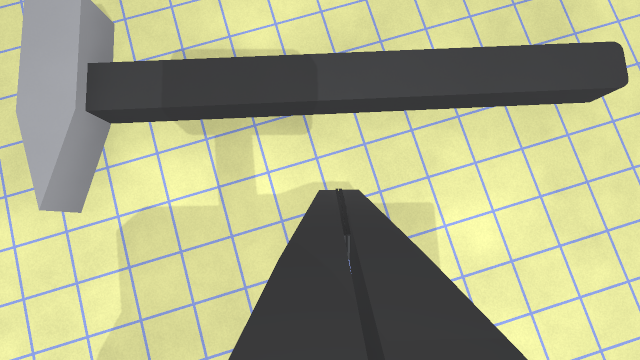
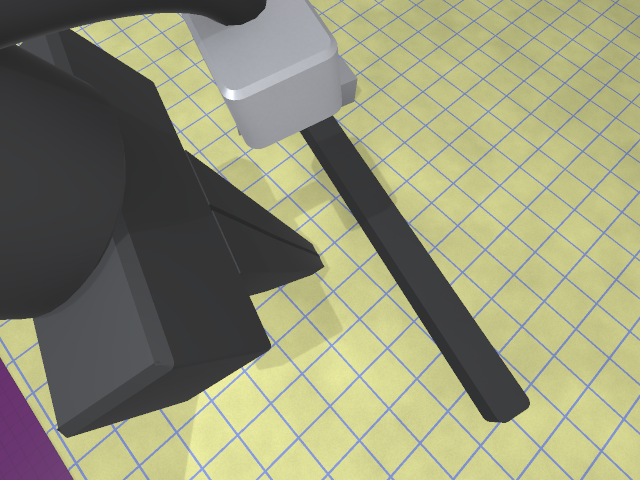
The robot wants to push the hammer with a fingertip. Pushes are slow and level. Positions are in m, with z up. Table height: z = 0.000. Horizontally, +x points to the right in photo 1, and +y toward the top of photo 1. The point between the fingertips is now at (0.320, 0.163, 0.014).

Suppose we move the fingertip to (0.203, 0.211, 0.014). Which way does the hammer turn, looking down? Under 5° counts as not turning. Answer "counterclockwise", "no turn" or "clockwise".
no turn
